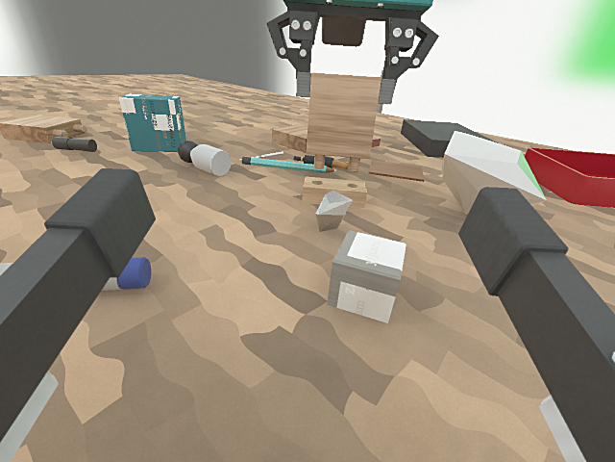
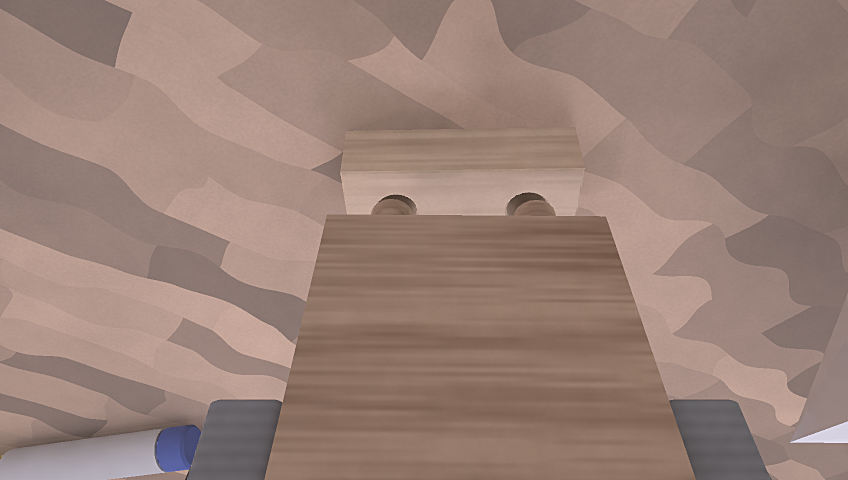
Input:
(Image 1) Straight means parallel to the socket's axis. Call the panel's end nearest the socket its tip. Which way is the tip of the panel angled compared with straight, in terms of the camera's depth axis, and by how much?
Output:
Toward the camera, 9.1°

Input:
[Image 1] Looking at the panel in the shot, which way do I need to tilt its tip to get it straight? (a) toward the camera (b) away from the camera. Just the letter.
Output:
b

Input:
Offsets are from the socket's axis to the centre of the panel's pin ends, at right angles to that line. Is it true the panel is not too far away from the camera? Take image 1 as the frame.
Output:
No

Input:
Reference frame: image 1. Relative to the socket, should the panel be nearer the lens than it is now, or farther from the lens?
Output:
Nearer

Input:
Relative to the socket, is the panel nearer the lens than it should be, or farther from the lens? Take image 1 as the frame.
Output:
Farther
